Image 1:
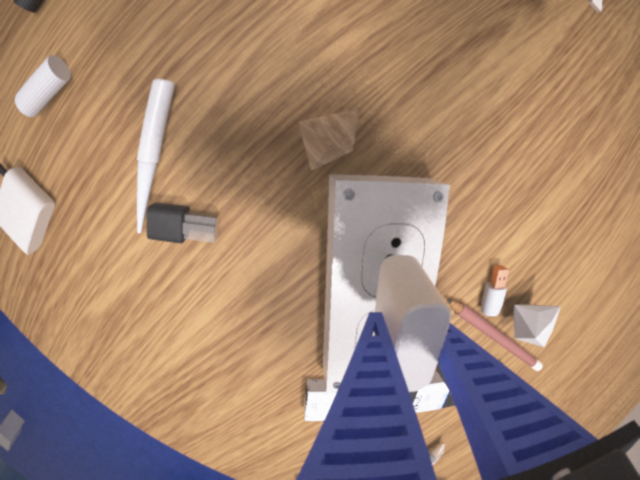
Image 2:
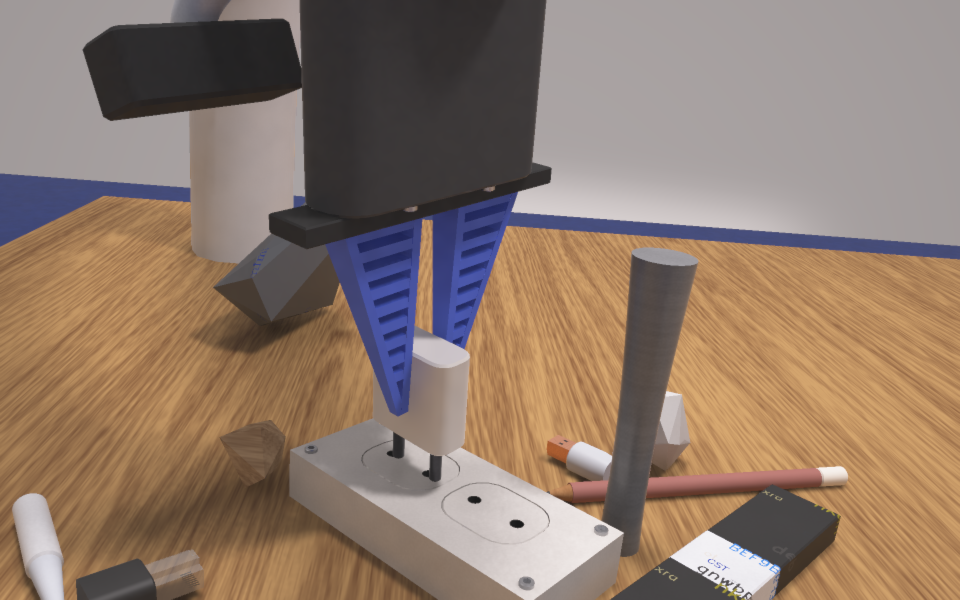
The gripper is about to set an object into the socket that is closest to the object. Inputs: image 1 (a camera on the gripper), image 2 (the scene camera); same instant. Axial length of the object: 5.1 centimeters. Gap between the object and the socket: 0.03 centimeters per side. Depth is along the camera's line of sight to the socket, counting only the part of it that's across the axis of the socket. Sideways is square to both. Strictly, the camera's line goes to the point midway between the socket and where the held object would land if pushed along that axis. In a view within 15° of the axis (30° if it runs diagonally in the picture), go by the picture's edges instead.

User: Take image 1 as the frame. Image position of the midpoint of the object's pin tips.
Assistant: (387, 277)
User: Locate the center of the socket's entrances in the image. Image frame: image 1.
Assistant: (393, 262)
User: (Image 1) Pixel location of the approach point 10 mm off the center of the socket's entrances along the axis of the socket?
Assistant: (401, 272)
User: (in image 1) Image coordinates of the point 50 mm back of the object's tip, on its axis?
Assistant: (417, 352)
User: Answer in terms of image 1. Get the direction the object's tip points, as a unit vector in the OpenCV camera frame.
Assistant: [-0.01, -0.37, 0.93]
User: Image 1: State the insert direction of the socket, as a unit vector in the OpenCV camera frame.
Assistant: [-0.10, -0.32, 0.94]
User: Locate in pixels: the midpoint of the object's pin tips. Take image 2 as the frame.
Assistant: (416, 467)
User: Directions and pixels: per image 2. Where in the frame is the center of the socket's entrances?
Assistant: (410, 463)
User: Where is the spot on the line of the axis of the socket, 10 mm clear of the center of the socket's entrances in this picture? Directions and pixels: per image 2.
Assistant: (412, 439)
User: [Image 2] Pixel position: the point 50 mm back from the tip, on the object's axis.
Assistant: (420, 344)
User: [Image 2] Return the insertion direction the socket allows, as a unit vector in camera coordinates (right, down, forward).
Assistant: [-0.09, 0.95, 0.31]
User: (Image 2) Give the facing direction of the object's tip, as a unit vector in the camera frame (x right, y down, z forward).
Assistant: [-0.06, 0.91, 0.40]
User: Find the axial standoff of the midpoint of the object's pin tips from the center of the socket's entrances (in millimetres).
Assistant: 2 mm
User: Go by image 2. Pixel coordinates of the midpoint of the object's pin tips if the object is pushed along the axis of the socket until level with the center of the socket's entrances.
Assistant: (416, 472)
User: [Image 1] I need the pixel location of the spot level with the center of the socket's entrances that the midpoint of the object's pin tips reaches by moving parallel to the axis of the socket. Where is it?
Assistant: (385, 275)
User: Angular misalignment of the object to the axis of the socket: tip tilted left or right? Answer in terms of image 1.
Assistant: Right
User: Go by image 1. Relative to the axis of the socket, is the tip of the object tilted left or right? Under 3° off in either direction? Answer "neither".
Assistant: Right
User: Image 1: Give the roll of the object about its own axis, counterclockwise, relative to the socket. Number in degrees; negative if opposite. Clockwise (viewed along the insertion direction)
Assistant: 0
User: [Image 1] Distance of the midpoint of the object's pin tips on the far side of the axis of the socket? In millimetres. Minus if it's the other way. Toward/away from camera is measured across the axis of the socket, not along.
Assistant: 3
